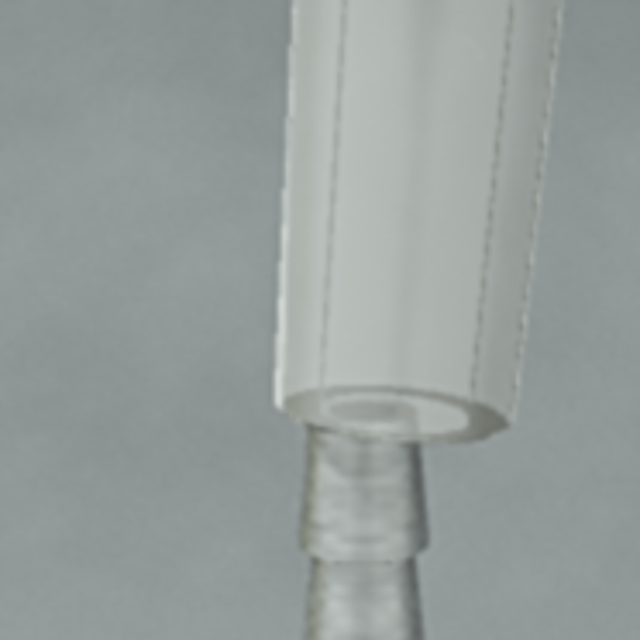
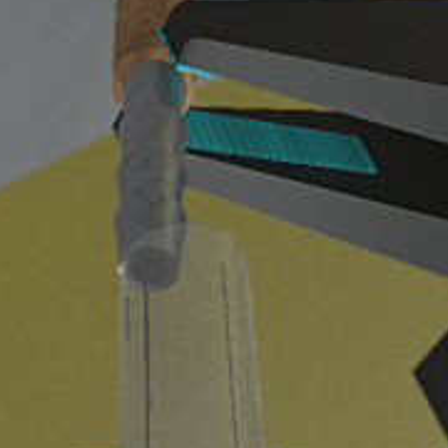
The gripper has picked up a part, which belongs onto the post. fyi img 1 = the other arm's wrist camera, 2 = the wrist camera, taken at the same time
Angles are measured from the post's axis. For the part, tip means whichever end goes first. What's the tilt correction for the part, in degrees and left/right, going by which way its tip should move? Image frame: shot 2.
2° right
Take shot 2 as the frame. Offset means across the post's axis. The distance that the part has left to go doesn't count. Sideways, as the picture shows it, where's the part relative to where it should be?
Too far right
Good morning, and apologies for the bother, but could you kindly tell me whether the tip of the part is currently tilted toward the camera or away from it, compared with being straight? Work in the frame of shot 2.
Away
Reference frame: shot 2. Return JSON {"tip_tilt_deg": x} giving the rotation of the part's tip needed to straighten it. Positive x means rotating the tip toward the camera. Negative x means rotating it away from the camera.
{"tip_tilt_deg": 4}
